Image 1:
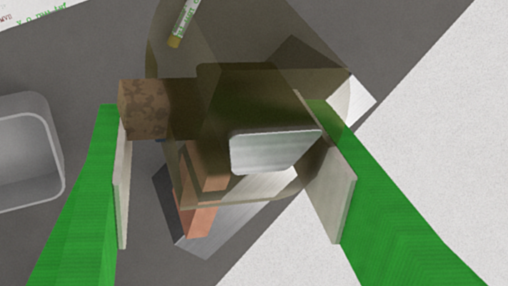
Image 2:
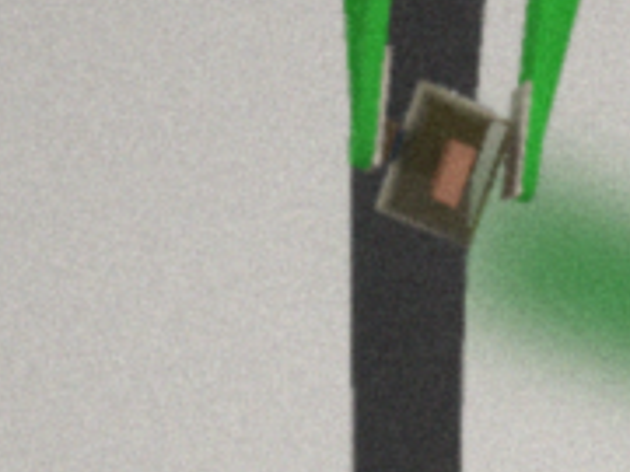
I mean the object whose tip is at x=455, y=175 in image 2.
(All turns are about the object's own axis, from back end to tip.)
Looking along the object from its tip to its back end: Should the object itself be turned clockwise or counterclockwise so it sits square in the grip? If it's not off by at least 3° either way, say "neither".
counterclockwise

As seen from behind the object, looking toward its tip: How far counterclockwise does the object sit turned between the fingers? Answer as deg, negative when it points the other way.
+11

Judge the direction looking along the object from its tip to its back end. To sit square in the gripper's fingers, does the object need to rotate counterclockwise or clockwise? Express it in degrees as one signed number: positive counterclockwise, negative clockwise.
+11

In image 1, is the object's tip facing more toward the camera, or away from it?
away
